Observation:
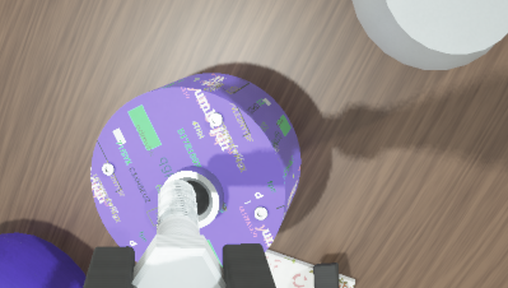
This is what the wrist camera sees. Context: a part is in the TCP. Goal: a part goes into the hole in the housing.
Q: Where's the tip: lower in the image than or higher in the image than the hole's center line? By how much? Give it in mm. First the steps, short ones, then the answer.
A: Tip at (177, 196), hole at (189, 200)
Gap along the axis ≈ 18.0 mm
Pushed straight in, it lands at (194, 179)
Its miss has a component of 21.0 px up in the image
Scale that way ≈ 2.72 px/mm
Offset = 21.0 / 2.72 = 7.7 mm
So: 7.7 mm higher

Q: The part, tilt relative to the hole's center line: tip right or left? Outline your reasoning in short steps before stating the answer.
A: Tip at (177, 196)
50 mm back along its center line: (178, 272)
If it were straight, that would be at (106, 263)
The difference has a component of 68.0 px right
At about 3.96 px/mm, that's 68.0 / 3.96 = 17.2 mm
Its tail end leans asin(17.2 / 50) = 20° that way, so its tip points left
So: Left

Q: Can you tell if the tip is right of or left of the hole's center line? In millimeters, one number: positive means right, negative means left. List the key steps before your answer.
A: Tip at (177, 196), hole at (189, 200)
Gap along the axis ≈ 18.0 mm
Pushed straight in, it lands at (194, 179)
Its miss has a component of 5.0 px right
Scale that way ≈ 2.75 px/mm
Offset = 5.0 / 2.75 = 1.8 mm
So: 1.8

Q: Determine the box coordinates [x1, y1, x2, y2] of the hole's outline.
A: [171, 182, 208, 218]

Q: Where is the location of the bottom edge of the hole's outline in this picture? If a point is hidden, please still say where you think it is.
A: (189, 218)

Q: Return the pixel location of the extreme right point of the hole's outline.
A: (208, 202)

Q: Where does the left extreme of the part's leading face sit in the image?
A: (159, 196)

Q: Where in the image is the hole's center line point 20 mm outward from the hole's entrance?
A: (169, 220)

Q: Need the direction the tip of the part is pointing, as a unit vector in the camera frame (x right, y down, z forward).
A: [-0.01, -0.25, 0.97]

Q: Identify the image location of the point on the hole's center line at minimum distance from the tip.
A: (171, 218)

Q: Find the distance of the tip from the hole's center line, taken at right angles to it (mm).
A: 7.9
